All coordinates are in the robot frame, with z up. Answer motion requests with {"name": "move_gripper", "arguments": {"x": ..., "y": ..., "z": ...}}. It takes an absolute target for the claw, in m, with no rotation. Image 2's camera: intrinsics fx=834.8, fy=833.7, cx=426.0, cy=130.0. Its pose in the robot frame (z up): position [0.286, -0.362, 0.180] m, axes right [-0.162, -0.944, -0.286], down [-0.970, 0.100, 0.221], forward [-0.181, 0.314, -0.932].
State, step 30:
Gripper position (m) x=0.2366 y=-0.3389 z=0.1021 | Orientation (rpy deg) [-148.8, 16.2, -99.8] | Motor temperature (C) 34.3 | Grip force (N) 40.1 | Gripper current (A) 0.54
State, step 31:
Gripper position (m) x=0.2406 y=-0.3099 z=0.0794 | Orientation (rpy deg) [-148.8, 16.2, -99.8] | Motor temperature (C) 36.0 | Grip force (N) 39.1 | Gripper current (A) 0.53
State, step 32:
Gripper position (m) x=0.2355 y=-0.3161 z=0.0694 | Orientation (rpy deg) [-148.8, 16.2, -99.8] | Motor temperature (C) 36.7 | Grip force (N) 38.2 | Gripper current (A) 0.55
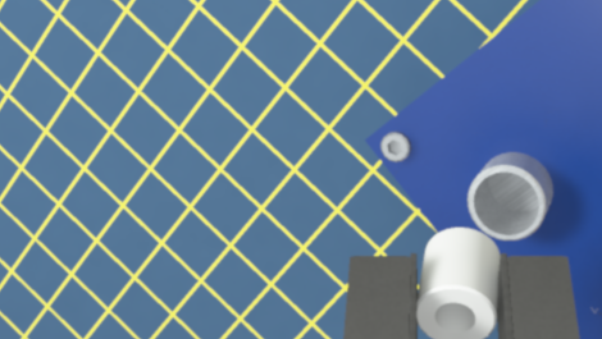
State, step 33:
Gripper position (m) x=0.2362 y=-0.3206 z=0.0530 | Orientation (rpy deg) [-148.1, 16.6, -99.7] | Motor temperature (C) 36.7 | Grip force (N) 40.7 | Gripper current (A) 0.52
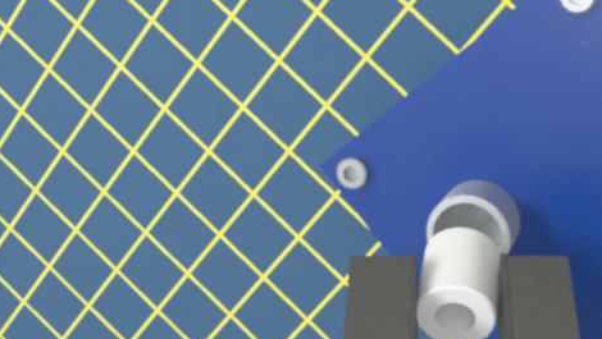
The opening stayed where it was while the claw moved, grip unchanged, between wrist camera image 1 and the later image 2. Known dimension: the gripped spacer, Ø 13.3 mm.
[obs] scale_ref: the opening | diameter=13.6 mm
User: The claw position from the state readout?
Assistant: x=0.2362 y=-0.3206 z=0.0530

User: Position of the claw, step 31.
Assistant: x=0.2406 y=-0.3099 z=0.0794

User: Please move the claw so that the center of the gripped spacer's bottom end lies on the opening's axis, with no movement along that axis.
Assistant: {"name": "move_gripper", "arguments": {"x": 0.2363, "y": -0.3189, "z": 0.0530}}
